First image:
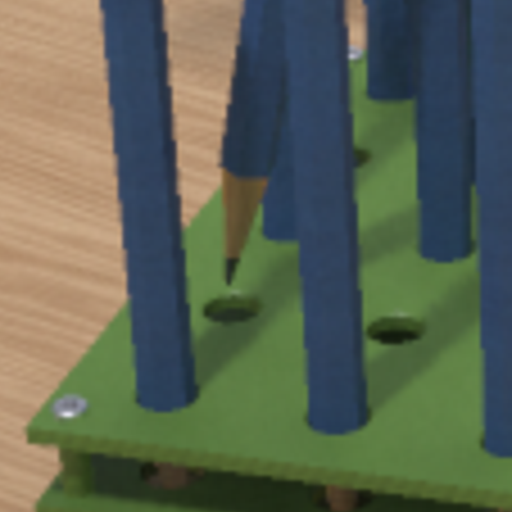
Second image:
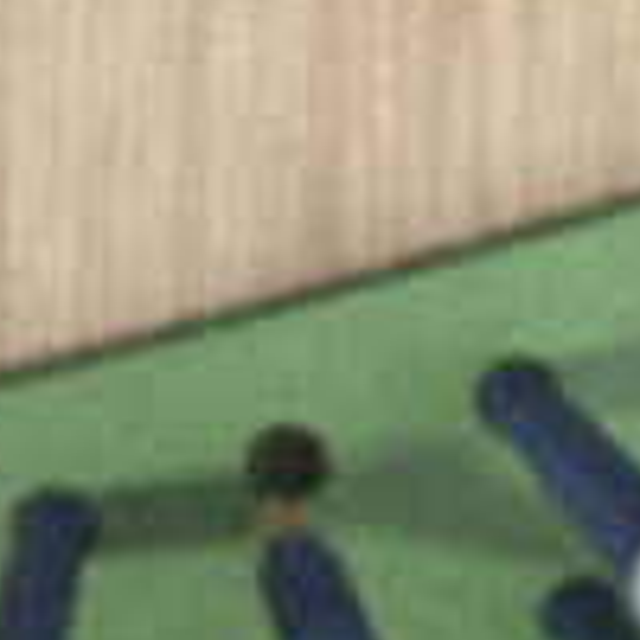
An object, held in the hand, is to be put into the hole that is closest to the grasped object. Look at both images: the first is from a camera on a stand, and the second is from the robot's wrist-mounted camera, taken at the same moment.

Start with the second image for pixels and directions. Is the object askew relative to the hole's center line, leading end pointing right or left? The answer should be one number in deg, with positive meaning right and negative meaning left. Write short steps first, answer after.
Leading end at (268, 489)
30 mm back along its center line: (307, 592)
If it were straight, that would be at (279, 547)
The difference has a component of 27.5 px right
At about 9.36 px/mm, that's 27.5 / 9.36 = 2.9 mm
Its back end leans asin(2.9 / 30) = 6° that way, so its leading end points left
So: -6
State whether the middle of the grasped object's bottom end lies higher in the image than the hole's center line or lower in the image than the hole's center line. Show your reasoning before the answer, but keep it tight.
Leading end at (268, 489), hole at (287, 465)
Gap along the axis ≈ 6.5 mm
Pushed straight in, it lands at (266, 478)
Its miss has a component of 13.7 px down in the image
Scale that way ≈ 7.84 px/mm
Offset = 13.7 / 7.84 = 1.7 mm
So: lower
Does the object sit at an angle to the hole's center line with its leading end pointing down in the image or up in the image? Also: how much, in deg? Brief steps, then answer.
Leading end at (268, 489)
30 mm back along its center line: (307, 592)
If it were straight, that would be at (279, 547)
The difference has a component of 46.1 px down in the image
At about 8.89 px/mm, that's 46.1 / 8.89 = 5.2 mm
Its back end leans asin(5.2 / 30) = 10° that way, so its leading end points up in the image
So: up, 10°
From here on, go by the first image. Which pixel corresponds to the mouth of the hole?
(231, 306)
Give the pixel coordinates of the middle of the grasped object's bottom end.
(228, 283)
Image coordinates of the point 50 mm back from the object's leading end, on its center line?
(269, 25)
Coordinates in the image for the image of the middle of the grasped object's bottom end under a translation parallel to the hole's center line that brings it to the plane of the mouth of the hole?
(230, 315)
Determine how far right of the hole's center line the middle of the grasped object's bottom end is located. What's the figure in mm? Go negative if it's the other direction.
-0.2
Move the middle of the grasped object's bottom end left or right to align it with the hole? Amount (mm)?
right, 0.2 mm
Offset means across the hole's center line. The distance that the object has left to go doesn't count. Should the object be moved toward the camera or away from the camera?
away from the camera
